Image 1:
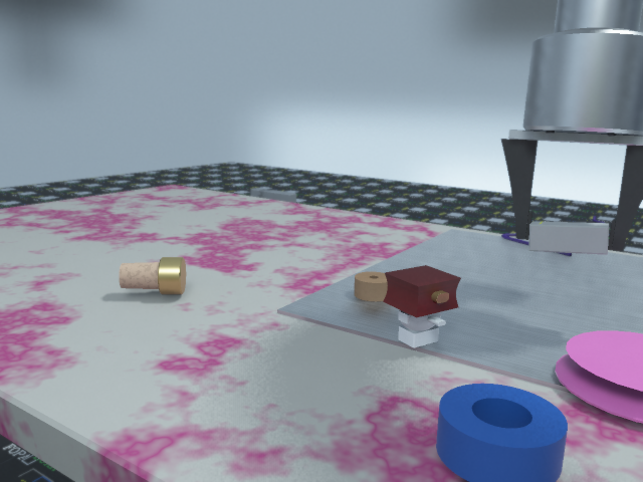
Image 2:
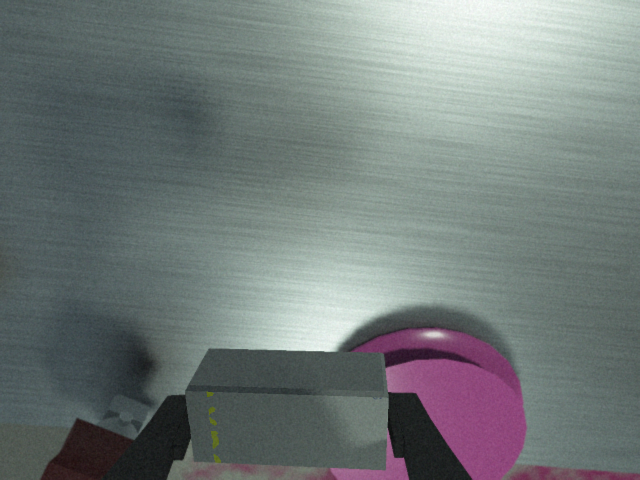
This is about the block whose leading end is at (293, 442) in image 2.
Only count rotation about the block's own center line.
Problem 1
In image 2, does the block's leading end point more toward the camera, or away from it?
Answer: away
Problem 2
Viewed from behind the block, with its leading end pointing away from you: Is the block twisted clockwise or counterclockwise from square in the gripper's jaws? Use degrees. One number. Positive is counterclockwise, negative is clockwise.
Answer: -5
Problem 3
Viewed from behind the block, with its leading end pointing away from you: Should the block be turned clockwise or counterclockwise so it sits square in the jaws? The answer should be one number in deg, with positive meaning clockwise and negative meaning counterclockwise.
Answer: -5
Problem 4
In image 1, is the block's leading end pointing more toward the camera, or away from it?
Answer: toward
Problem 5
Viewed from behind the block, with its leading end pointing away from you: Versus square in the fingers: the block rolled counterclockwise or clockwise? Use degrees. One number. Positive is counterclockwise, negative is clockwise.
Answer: -5
